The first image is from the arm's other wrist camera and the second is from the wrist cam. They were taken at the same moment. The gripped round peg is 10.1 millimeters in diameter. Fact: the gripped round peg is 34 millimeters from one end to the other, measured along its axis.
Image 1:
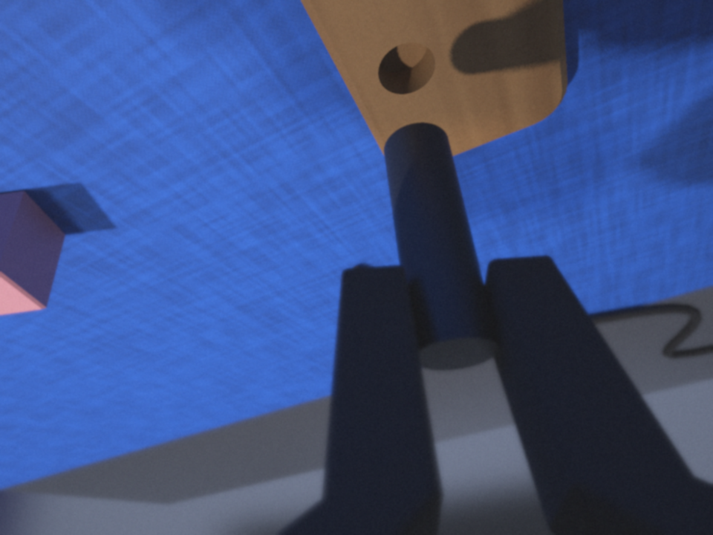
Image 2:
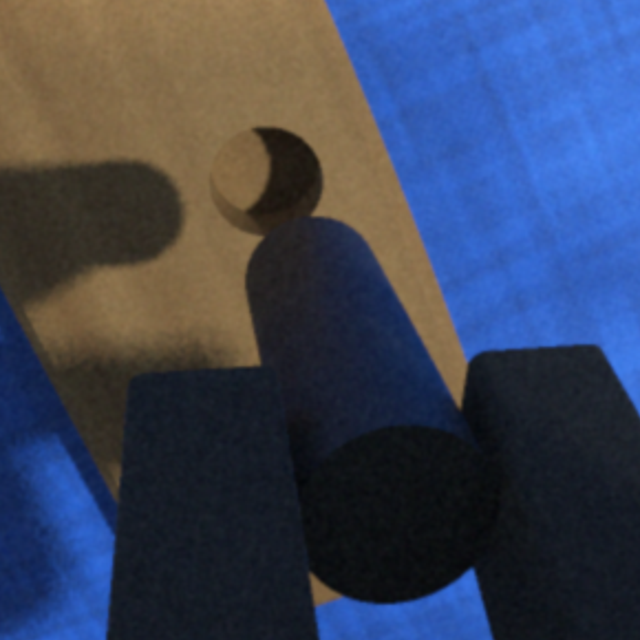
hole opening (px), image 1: [406, 69]
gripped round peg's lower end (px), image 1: [416, 147]
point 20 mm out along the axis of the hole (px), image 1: [429, 144]
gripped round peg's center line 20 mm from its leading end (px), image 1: [436, 255]
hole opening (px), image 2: [266, 182]
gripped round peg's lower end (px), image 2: [312, 280]
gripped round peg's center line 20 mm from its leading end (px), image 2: [353, 393]
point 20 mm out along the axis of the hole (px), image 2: [275, 252]
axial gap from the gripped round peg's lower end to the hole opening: 22.0 mm
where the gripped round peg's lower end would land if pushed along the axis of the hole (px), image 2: [295, 197]
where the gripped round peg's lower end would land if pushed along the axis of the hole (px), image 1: [392, 63]

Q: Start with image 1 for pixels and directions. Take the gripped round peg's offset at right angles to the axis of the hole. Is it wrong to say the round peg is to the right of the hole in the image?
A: Yes

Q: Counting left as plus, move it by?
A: -2.1 mm

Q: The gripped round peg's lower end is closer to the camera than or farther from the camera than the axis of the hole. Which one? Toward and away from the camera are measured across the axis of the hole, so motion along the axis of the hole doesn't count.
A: closer
